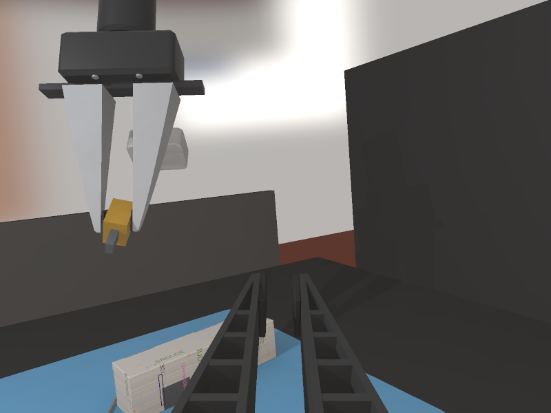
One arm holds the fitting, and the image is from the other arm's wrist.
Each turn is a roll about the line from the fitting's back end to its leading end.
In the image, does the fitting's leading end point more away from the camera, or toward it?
Toward

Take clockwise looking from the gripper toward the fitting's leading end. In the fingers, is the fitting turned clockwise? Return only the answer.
No
